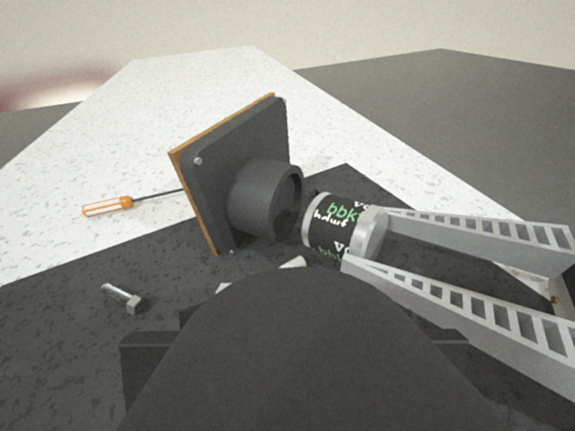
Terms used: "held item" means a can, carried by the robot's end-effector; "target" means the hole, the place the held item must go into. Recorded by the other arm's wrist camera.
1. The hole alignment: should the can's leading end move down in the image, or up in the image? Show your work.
Leading end at (316, 219), hole at (288, 204)
Gap along the axis ≈ 26.6 mm
Pushed straight in, it lands at (285, 210)
Its miss has a component of 6.1 px down in the image
Scale that way ≈ 1.23 px/mm
Offset = 6.1 / 1.23 = 5.0 mm
Final answer: up

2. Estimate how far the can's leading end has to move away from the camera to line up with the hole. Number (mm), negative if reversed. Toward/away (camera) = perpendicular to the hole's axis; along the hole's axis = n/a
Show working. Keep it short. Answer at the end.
Leading end at (316, 219), hole at (288, 204)
Gap along the axis ≈ 26.6 mm
Pushed straight in, it lands at (285, 210)
Its miss has a component of 1.5 px towards the camera
Scale that way ≈ 0.48 px/mm
Offset = 1.5 / 0.48 = 3.1 mm
Final answer: 3.1

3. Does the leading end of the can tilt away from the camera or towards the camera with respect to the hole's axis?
away

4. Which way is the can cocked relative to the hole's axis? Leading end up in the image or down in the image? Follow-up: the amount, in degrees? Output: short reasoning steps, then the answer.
Leading end at (316, 219)
30 mm back along its center line: (353, 232)
If it were straight, that would be at (355, 230)
The difference has a component of 2.1 px down in the image
At about 1.42 px/mm, that's 2.1 / 1.42 = 1.5 mm
Its back end leans asin(1.5 / 30) = 3° that way, so its leading end points up in the image
Final answer: up, 3°

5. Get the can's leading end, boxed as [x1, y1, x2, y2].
[301, 194, 329, 243]

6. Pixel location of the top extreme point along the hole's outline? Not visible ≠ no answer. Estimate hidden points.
(297, 173)

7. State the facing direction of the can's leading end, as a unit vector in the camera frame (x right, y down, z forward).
[-0.78, -0.29, 0.56]
